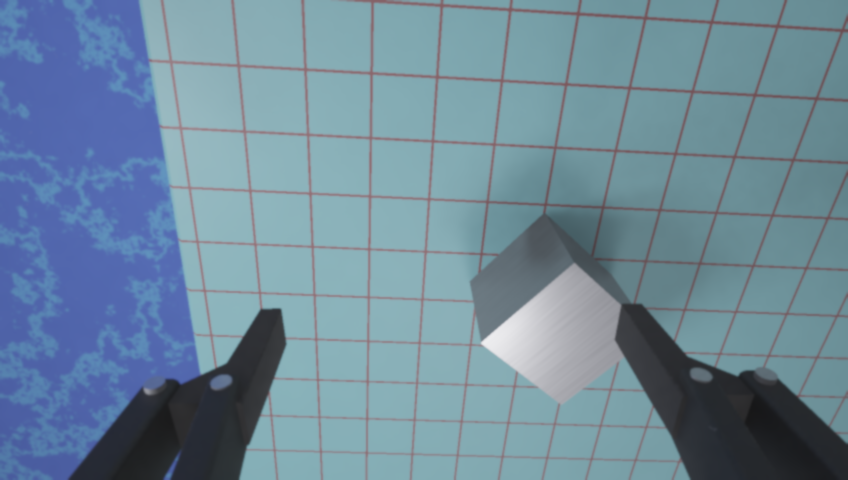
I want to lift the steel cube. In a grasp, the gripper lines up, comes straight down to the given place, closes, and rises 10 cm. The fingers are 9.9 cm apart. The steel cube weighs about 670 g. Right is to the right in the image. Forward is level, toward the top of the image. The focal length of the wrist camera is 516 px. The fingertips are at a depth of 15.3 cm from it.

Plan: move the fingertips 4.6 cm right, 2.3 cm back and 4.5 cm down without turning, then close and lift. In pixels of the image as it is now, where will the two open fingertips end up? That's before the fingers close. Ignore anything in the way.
(434, 308) and (683, 304)

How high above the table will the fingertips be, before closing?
2.3 cm

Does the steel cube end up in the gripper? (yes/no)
yes
